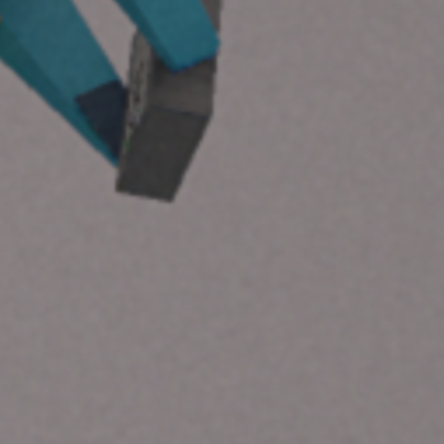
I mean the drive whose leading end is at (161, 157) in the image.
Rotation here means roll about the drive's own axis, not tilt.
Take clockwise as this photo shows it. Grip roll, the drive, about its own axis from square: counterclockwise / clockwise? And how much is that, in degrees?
5° counterclockwise
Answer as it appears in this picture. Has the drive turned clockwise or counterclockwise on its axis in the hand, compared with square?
Counterclockwise
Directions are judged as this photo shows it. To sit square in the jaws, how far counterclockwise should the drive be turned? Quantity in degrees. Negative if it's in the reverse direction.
-5
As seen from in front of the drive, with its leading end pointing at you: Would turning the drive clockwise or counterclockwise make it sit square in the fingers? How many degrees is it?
5° clockwise
